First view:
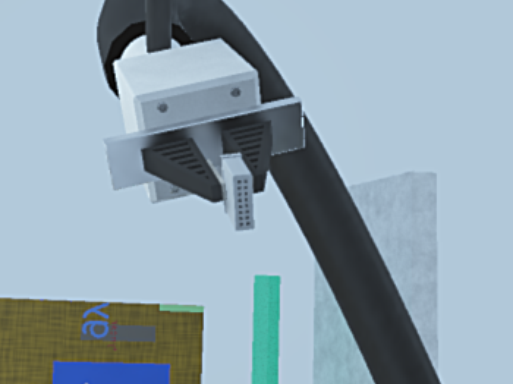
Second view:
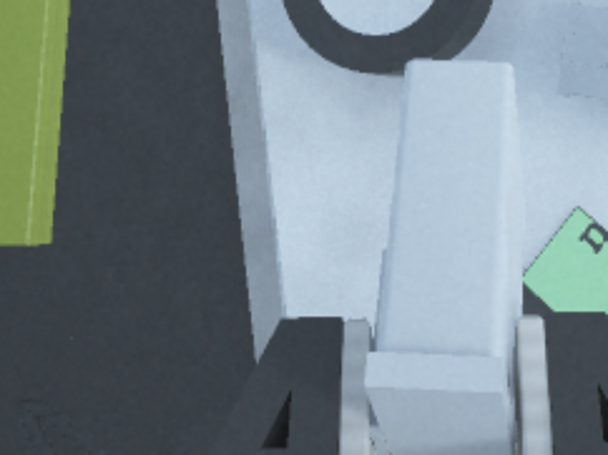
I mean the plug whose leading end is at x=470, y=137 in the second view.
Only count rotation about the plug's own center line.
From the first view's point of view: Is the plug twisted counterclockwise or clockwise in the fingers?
Clockwise
